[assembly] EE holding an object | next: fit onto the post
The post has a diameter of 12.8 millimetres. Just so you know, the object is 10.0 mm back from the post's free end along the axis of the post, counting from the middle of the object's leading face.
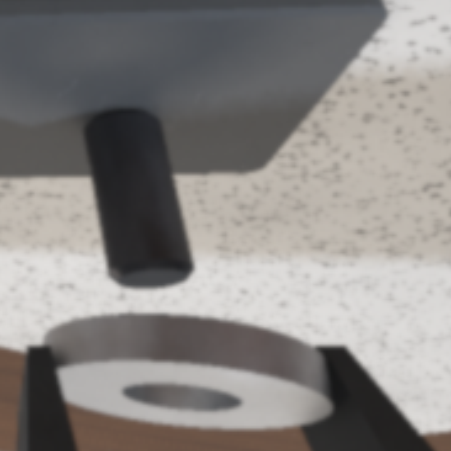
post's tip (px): (152,279)
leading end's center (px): (177,352)
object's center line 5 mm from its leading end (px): (180,390)
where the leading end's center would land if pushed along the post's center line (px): (162,279)
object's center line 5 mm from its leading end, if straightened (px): (185,391)
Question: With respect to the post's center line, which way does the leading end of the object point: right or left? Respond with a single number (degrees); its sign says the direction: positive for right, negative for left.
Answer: 8
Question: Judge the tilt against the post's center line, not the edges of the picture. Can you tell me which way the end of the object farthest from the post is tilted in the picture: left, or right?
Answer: Left
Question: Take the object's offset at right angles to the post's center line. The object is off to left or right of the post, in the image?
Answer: Right
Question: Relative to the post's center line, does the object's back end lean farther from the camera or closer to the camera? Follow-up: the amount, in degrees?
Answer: 3° closer
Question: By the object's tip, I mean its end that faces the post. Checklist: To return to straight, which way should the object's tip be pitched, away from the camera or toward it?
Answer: The tip should be pitched 3° toward the camera.
